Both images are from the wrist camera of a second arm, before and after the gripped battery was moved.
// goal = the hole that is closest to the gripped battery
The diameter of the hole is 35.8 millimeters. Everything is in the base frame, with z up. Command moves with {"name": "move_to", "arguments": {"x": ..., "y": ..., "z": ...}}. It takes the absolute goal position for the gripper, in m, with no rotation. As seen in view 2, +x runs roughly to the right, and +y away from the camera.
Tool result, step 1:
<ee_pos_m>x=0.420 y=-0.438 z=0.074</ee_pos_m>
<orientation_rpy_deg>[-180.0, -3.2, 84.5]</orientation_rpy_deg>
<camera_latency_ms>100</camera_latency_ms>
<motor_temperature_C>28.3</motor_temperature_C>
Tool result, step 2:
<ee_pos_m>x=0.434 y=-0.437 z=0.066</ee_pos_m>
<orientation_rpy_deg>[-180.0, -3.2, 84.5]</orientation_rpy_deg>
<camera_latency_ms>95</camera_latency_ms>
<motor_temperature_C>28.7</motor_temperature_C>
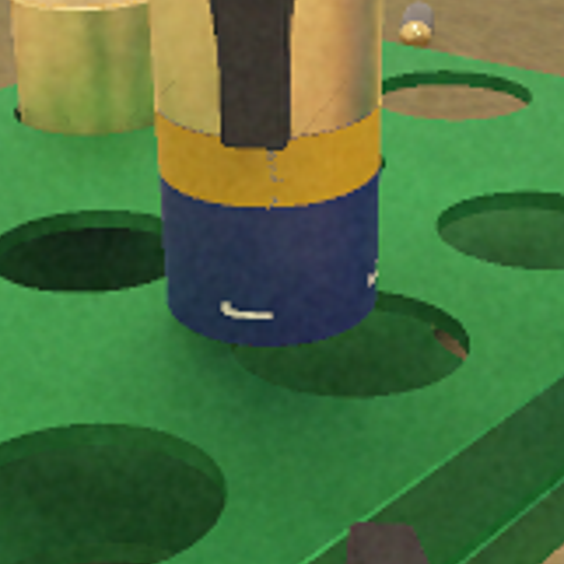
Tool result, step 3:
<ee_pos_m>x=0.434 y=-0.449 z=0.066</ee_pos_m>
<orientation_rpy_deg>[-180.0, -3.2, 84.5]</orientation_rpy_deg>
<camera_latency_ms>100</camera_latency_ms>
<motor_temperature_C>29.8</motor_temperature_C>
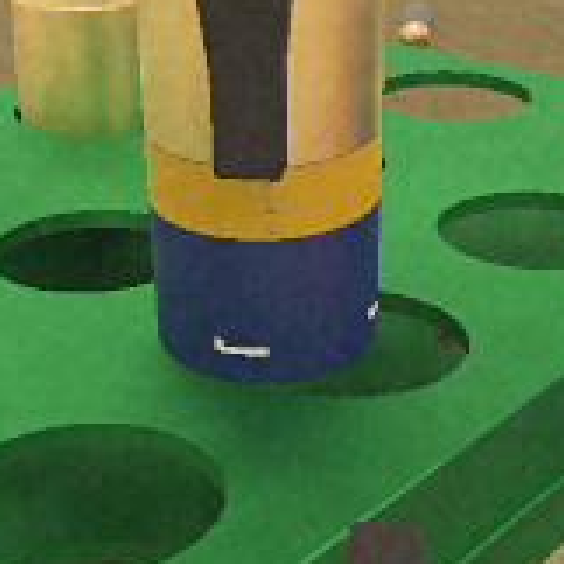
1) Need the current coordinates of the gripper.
x=0.434 y=-0.449 z=0.066
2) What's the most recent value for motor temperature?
29.8 C
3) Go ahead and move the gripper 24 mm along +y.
{"name": "move_to", "arguments": {"x": 0.434, "y": -0.425, "z": 0.066}}
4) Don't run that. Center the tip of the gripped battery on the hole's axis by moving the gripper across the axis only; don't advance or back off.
{"name": "move_to", "arguments": {"x": 0.446, "y": -0.450, "z": 0.066}}
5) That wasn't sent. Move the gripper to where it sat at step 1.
{"name": "move_to", "arguments": {"x": 0.420, "y": -0.438, "z": 0.074}}
